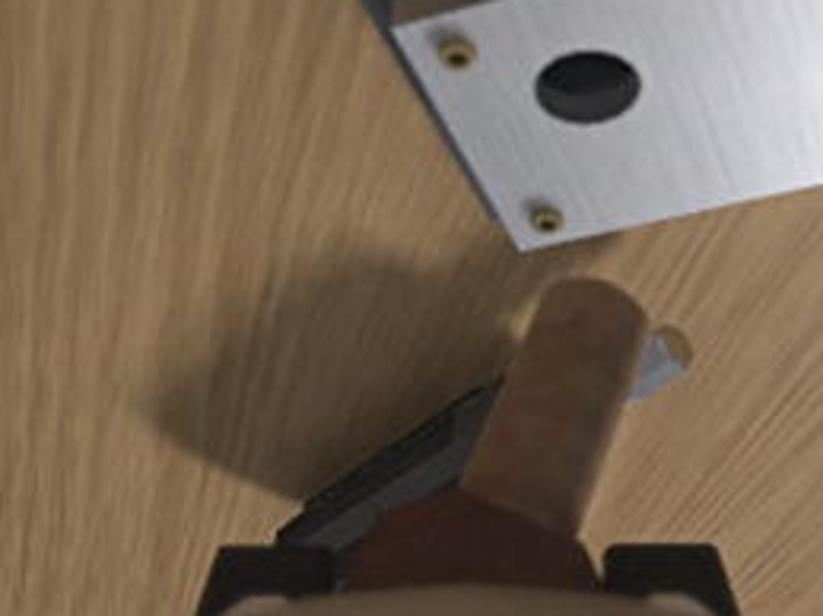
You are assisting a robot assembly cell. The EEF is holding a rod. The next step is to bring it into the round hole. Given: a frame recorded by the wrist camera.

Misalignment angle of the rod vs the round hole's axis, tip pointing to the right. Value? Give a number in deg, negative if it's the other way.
21
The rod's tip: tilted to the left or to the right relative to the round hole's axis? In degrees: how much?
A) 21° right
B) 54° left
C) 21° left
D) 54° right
A
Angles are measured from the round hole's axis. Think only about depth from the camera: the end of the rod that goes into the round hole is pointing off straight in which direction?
Away from the camera
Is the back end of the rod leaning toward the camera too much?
Yes
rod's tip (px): (600, 305)
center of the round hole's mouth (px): (587, 88)
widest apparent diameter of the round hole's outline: 108 px
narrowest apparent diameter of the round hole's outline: 74 px
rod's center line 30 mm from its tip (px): (493, 573)
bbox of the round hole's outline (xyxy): [533, 50, 641, 124]
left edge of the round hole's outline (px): (533, 92)
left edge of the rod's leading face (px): (560, 295)
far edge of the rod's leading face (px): (601, 330)
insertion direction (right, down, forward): [-0.02, -0.76, 0.65]
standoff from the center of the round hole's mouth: 29.7 mm
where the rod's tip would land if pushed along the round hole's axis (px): (586, 88)
